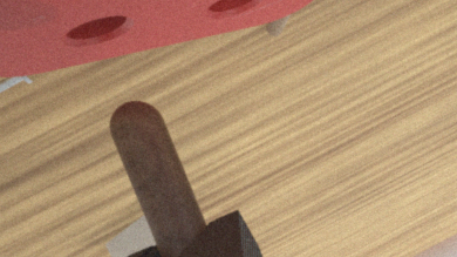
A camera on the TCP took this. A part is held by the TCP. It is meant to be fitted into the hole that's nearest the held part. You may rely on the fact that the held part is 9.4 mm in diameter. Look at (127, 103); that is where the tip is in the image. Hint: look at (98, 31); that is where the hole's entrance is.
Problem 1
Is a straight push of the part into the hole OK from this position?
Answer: Yes. It's lined up and straight, so push it straight in.
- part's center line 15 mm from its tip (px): (160, 181)
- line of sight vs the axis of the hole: 71 degrees
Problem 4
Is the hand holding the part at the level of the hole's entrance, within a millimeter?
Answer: no
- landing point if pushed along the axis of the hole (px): (98, 31)
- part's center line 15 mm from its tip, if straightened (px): (160, 181)
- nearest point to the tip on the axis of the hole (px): (128, 102)
